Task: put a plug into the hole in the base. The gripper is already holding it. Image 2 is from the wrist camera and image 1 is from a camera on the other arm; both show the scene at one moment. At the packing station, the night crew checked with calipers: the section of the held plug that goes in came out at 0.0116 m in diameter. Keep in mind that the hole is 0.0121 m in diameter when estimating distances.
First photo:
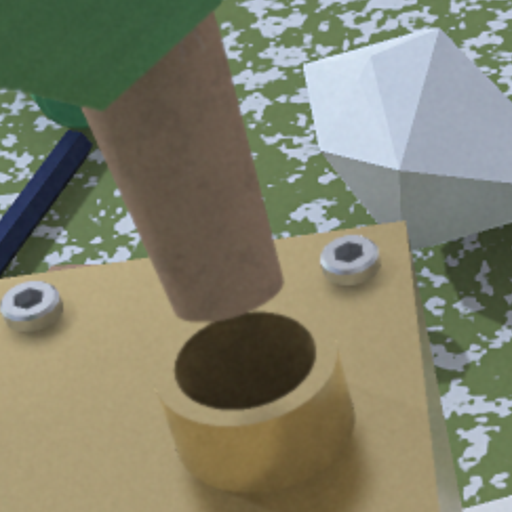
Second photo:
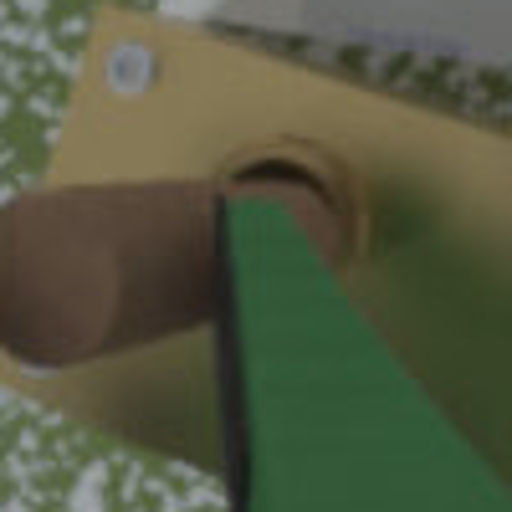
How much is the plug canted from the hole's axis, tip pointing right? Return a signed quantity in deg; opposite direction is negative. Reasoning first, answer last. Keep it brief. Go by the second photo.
Tip at (290,235)
30 mm back along its center line: (110,266)
If it were straight, that would be at (223,270)
The difference has a component of 117.1 px left
At about 13.4 px/mm, that's 117.1 / 13.4 = 8.7 mm
Its rear end leans asin(8.7 / 30) = 17° that way, so its tip points right
=> +17
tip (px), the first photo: (228,294)
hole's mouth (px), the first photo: (245,360)
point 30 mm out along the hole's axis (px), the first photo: (156,59)
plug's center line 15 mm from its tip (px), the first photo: (166,118)
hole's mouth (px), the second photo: (276,223)
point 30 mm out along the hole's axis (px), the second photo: (211,253)
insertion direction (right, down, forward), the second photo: [0.27, 0.14, 0.95]
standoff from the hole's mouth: 9.6 mm
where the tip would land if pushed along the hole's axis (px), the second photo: (306,226)
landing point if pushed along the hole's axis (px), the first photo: (254,381)
